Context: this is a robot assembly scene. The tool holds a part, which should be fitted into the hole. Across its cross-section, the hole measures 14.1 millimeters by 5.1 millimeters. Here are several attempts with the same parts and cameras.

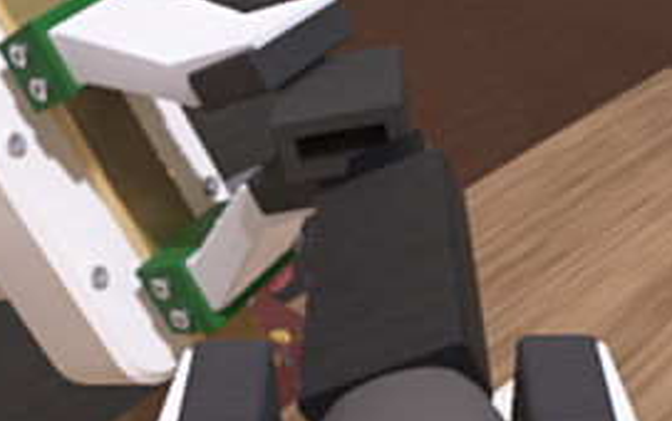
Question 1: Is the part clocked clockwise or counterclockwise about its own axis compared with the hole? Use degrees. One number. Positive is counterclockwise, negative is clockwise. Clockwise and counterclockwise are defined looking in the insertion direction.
+15
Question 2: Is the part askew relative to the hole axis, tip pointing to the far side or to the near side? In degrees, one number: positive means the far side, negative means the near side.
0
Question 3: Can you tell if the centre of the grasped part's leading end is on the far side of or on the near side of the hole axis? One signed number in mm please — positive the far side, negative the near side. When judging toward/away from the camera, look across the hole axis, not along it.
+1
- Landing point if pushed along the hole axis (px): [389, 150]

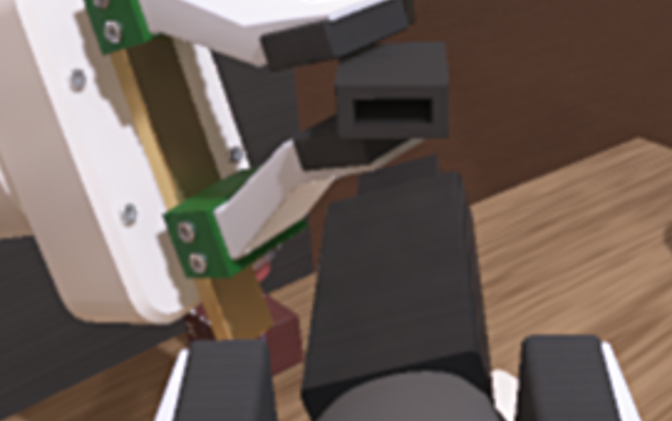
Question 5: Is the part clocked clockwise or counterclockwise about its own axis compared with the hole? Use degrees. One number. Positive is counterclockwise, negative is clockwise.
+16
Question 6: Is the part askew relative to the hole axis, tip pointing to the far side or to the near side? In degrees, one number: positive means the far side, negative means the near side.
0
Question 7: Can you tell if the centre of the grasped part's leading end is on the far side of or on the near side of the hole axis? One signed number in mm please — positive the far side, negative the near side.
0
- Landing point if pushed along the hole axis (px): [401, 112]

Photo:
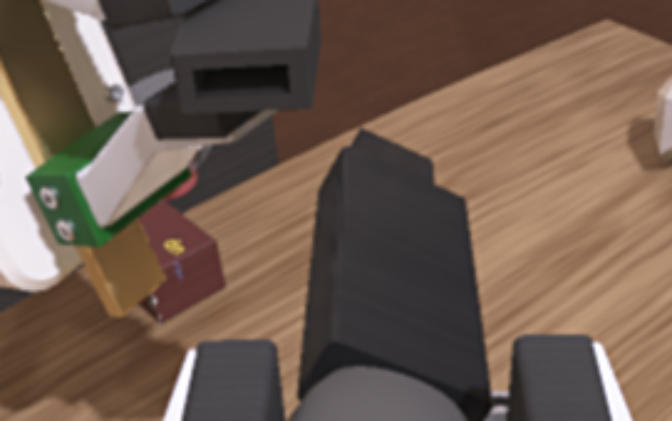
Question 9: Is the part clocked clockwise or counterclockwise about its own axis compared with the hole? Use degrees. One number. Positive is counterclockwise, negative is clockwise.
-28
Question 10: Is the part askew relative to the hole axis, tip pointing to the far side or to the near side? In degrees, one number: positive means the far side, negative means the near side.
+6
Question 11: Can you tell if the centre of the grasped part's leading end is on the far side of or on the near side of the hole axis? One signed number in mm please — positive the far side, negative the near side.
+9
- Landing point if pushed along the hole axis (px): [391, 149]

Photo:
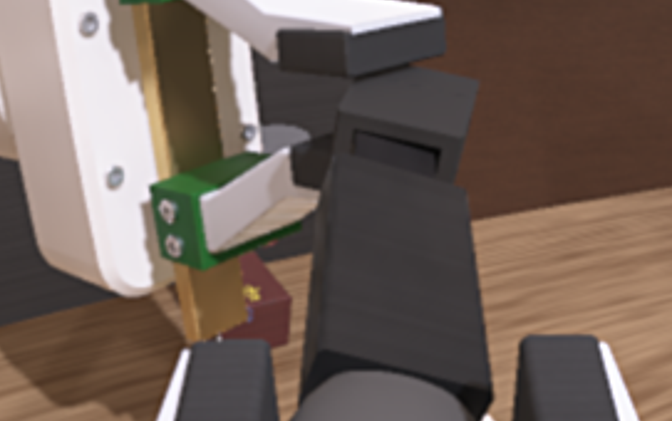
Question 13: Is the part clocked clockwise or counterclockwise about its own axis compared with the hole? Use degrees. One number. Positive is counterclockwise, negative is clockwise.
-10
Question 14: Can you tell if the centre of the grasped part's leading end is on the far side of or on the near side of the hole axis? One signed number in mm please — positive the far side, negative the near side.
-2
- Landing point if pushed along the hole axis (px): [395, 141]

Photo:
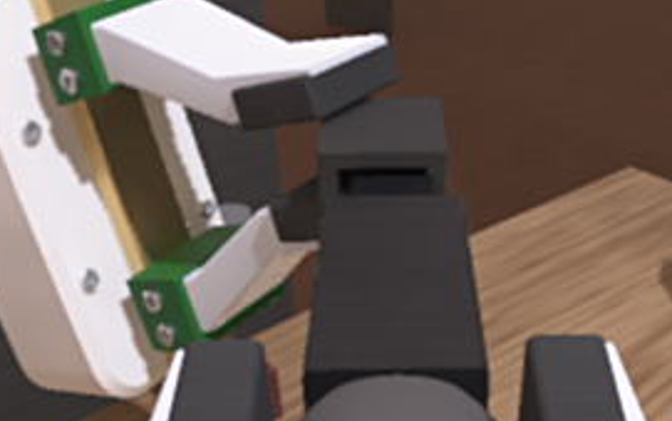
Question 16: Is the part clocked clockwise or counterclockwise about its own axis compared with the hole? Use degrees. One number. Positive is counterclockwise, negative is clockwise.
+1
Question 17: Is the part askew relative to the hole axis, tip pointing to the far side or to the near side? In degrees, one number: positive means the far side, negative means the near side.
+1
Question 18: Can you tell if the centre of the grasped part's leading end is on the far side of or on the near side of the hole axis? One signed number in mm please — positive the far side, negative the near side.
0
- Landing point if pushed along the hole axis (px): [393, 184]

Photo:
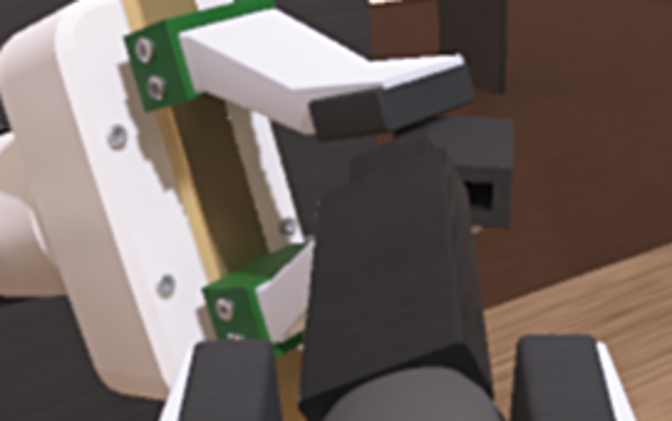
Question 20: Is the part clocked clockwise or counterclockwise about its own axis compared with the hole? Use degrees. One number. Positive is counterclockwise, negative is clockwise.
+25
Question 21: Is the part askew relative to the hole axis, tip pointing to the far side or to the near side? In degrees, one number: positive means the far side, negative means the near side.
-6
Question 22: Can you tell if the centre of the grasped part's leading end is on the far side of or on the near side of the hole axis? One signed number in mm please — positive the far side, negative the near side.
-6
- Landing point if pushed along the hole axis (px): [393, 145]

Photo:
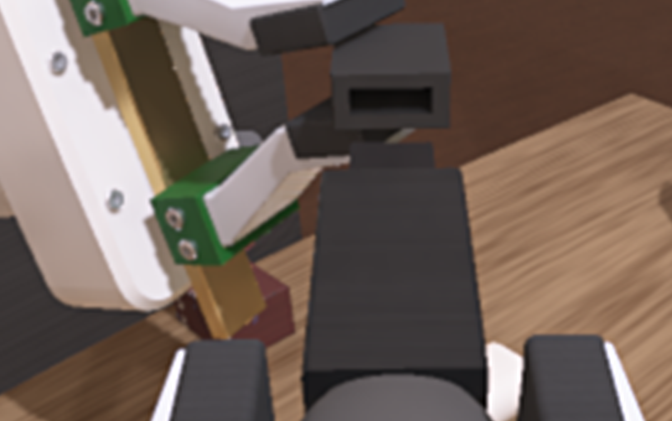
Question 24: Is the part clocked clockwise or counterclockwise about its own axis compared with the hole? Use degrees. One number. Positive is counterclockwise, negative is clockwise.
0
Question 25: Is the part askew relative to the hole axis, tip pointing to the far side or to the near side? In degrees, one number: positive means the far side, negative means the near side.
0
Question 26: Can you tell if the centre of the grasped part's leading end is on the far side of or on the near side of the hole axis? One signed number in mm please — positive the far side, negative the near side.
0
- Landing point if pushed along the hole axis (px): [391, 101]

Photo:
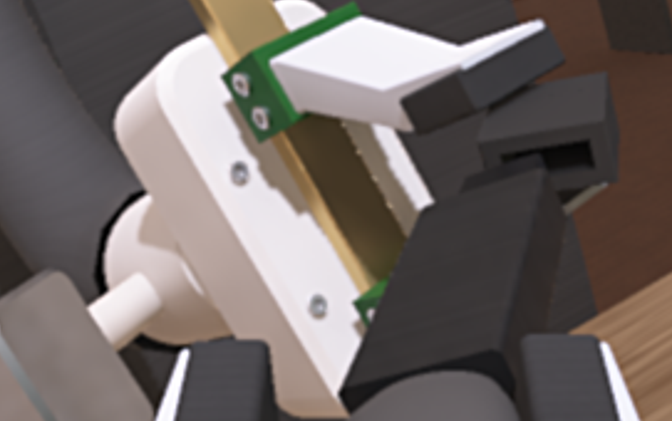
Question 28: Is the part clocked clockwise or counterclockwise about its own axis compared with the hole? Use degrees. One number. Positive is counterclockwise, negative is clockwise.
+9
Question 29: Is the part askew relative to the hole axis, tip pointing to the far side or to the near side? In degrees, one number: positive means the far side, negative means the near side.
-2
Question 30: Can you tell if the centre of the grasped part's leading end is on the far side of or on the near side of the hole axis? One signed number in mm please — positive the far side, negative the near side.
+3
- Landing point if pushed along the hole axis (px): [508, 168]
